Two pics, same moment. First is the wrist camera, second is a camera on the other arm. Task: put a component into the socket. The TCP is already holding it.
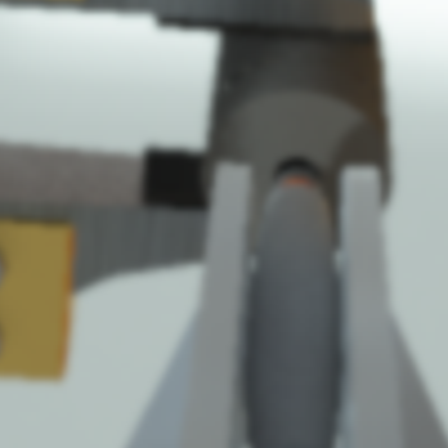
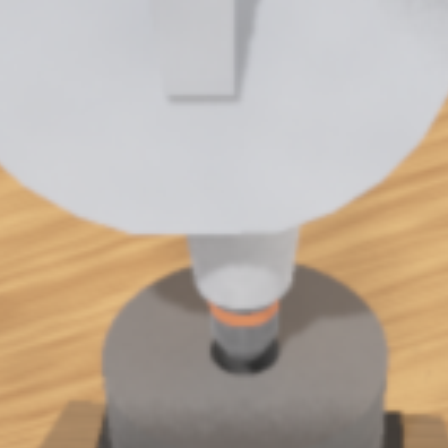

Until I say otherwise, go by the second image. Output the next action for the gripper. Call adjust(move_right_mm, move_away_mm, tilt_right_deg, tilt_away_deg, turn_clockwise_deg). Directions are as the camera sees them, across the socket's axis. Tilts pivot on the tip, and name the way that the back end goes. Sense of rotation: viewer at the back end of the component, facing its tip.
adjust(0.0, 0.0, 0, 0, 0)
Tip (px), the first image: [297, 178]
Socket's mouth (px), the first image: [297, 177]
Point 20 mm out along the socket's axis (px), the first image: [294, 309]
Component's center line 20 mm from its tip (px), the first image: [294, 311]
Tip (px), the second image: [245, 348]
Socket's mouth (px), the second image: [245, 350]
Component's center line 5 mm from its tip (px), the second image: [243, 282]
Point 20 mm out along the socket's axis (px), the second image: [236, 41]
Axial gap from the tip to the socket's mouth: 0.2 mm
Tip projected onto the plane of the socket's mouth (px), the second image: [245, 350]
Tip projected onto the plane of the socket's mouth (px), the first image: [297, 177]
